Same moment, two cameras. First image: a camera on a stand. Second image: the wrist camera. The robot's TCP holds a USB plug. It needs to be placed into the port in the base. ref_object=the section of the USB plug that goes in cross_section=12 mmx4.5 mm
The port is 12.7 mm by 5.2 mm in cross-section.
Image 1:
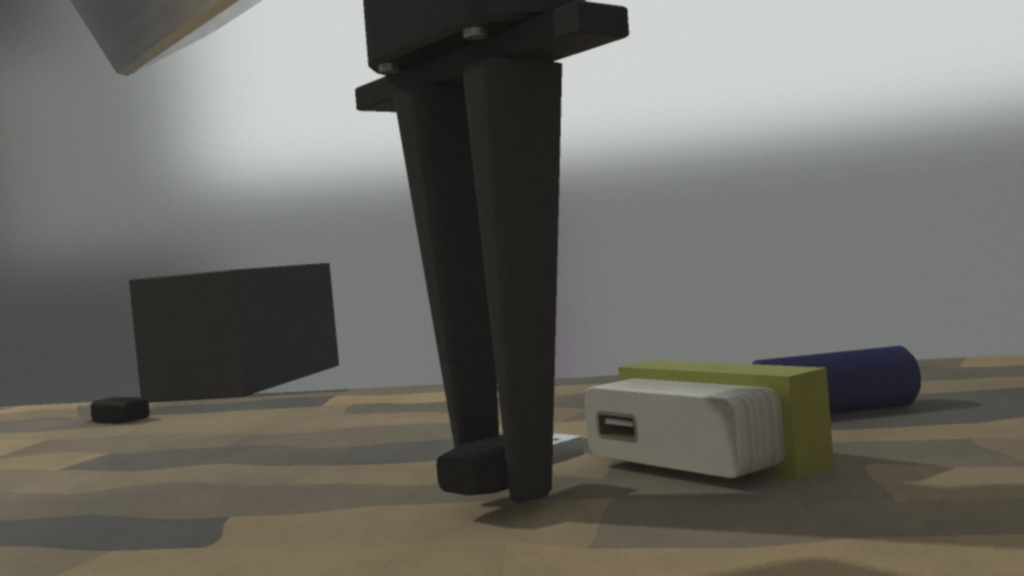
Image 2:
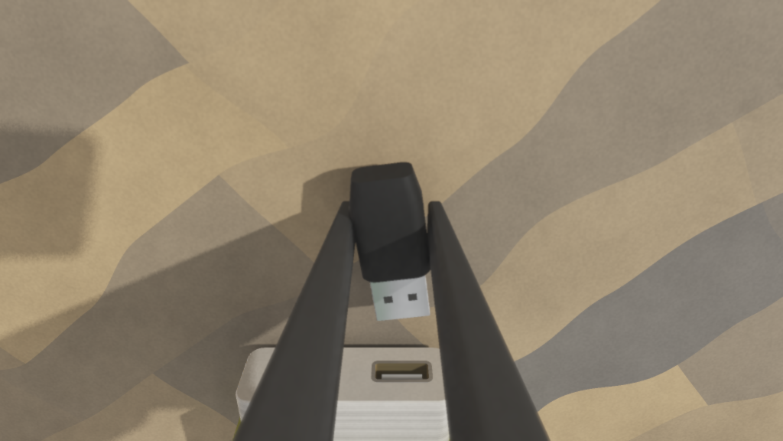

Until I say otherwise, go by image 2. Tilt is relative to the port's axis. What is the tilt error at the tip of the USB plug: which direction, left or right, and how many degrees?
Right, 7.6°

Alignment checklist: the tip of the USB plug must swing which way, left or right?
left

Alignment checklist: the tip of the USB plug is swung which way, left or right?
right

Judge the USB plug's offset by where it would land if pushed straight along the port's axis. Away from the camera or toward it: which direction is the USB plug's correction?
Toward the camera.

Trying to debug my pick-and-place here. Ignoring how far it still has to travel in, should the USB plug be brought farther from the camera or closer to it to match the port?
Closer

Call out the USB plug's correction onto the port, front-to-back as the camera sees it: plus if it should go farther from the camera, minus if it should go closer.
-1 mm
